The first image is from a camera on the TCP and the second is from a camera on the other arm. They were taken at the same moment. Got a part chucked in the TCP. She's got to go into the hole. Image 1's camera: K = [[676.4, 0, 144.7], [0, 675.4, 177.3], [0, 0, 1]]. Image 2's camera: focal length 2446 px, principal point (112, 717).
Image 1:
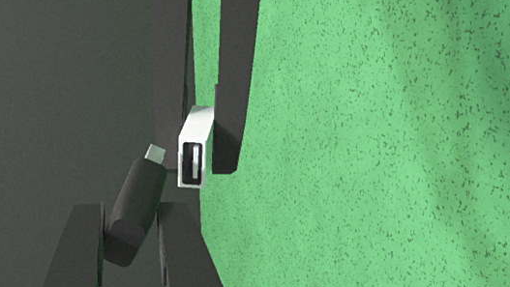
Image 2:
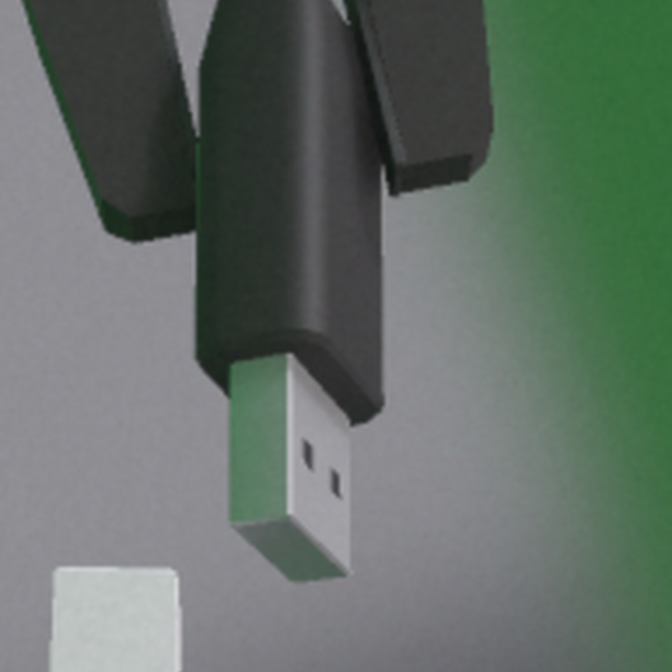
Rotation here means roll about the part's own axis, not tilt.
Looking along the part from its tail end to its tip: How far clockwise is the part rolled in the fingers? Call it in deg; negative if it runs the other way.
21.9
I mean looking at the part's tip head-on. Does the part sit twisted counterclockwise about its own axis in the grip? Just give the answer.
yes
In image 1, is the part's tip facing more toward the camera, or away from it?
away
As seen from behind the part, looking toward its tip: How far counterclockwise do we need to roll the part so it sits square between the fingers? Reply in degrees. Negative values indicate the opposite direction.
21.9
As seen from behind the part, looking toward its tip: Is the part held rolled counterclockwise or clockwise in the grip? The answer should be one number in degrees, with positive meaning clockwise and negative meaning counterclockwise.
21.9
